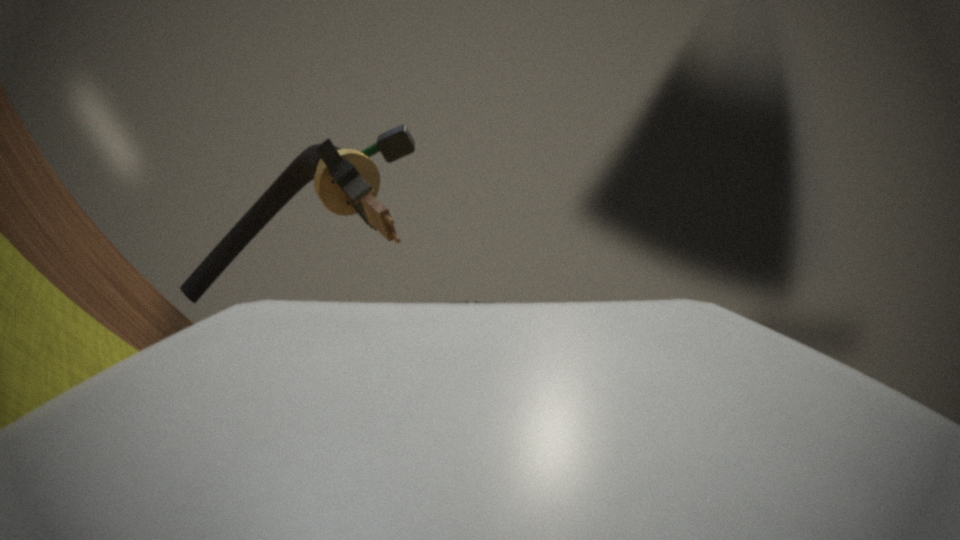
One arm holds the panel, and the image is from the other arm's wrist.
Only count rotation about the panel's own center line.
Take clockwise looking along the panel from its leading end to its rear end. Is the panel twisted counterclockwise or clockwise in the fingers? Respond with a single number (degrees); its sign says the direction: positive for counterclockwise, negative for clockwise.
-14

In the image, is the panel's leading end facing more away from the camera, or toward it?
toward
